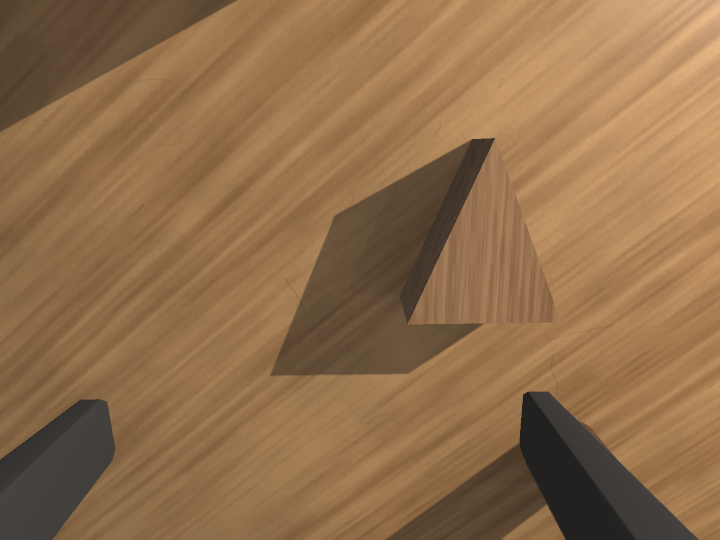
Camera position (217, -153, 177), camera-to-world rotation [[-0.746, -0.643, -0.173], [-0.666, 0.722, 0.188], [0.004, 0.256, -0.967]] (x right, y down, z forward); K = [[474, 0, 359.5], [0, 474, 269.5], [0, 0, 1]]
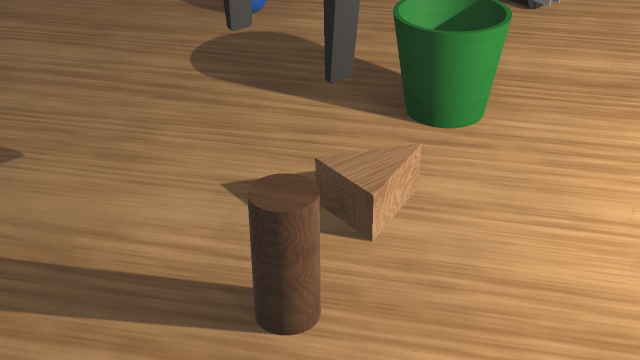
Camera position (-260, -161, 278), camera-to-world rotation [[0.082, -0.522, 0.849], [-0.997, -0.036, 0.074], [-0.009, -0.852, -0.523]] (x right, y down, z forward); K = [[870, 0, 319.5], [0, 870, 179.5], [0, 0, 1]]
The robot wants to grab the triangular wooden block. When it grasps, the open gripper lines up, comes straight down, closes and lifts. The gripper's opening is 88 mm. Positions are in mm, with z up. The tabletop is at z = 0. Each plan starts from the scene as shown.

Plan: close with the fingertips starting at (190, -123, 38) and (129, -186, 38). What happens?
The fingers miss it, and close on air.

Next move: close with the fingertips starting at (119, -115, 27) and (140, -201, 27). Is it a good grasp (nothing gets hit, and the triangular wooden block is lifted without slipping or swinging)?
No.

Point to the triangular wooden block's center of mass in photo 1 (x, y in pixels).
(476, 255)

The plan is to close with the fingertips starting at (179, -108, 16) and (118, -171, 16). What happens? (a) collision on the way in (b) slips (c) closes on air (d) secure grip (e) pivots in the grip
d

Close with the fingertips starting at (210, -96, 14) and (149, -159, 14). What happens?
A finger hits the triangular wooden block on the way in.

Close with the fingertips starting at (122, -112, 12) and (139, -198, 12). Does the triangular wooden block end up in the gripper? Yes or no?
No
